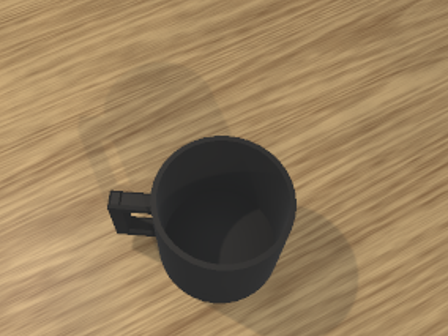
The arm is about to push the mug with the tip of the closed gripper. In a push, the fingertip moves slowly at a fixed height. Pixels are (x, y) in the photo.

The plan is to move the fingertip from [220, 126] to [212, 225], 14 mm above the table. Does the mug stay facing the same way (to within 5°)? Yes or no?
Yes
